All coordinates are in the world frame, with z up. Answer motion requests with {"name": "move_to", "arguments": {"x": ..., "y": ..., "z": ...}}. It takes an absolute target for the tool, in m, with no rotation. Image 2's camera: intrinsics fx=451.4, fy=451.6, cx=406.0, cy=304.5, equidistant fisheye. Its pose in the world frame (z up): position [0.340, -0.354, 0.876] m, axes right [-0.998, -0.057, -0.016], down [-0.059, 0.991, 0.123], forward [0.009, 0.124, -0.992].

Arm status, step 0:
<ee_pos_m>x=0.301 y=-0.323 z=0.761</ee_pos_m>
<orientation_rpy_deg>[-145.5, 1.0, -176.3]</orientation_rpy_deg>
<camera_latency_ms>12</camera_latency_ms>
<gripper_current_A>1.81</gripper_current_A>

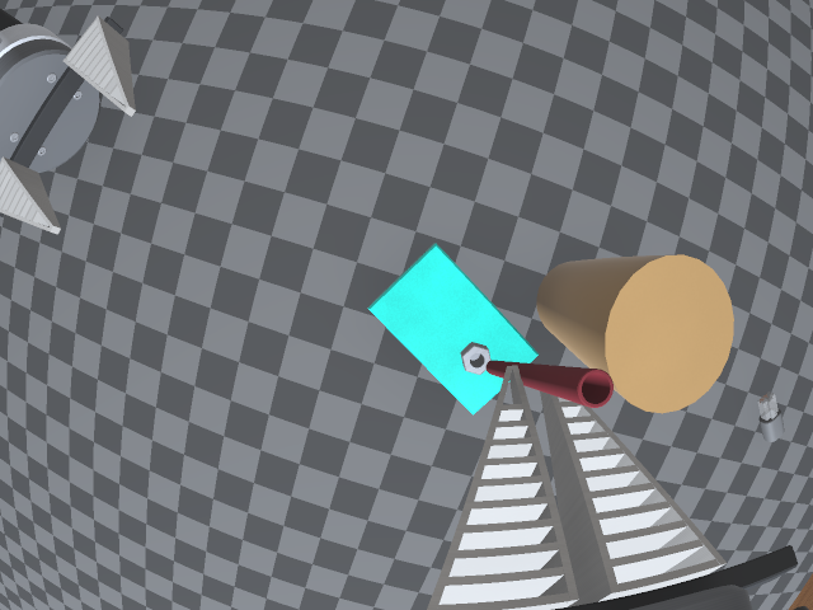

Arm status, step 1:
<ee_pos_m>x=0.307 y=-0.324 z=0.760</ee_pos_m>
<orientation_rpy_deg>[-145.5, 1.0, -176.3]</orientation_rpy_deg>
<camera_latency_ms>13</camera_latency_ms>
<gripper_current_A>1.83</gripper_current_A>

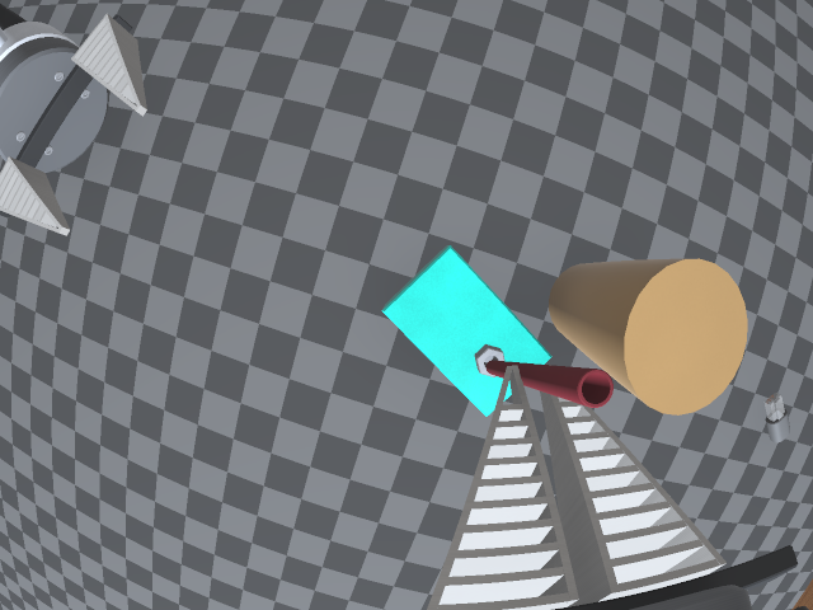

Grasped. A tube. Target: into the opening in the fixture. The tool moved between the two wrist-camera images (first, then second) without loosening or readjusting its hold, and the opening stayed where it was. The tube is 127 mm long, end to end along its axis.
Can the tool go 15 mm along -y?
{"name": "move_to", "arguments": {"x": 0.307, "y": -0.339, "z": 0.760}}
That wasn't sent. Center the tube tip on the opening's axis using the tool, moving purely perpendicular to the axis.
{"name": "move_to", "arguments": {"x": 0.307, "y": -0.325, "z": 0.760}}
